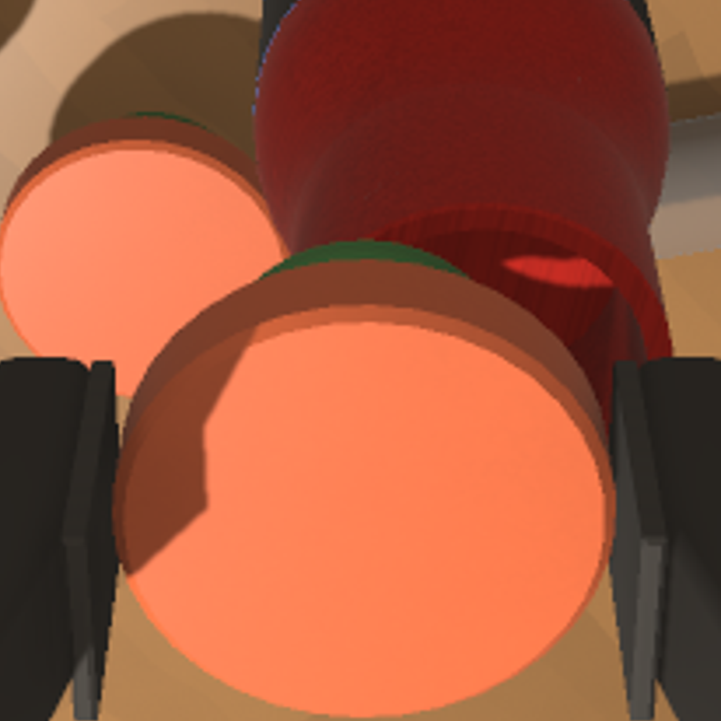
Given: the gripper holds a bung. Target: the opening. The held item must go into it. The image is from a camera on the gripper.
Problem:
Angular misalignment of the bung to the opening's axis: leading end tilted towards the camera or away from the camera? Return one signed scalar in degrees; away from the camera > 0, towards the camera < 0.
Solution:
0

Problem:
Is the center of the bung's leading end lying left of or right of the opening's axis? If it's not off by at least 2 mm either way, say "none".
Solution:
Left

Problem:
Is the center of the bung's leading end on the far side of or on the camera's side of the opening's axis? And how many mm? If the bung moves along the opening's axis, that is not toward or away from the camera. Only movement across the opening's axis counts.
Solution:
1 mm to the camera's side

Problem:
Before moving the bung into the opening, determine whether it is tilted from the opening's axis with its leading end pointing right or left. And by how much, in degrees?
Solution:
0 deg

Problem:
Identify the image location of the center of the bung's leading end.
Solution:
(363, 370)

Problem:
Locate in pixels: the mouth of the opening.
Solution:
(479, 376)

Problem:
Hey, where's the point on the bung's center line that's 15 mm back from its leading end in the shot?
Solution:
(364, 463)

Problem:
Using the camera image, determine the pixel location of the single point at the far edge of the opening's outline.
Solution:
(483, 512)

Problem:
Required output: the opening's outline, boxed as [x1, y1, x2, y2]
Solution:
[312, 229, 645, 512]

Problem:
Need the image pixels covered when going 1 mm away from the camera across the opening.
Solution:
9.3

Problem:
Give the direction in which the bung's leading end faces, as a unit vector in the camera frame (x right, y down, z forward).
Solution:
[0.00, -0.52, 0.86]

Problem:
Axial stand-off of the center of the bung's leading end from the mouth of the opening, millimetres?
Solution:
0 mm

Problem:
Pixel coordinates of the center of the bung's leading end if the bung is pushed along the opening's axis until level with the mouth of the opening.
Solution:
(363, 369)

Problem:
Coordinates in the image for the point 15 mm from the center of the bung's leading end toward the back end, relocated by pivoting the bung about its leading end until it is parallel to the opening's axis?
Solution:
(363, 463)

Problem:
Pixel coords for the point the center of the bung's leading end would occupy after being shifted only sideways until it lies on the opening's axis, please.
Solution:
(479, 377)
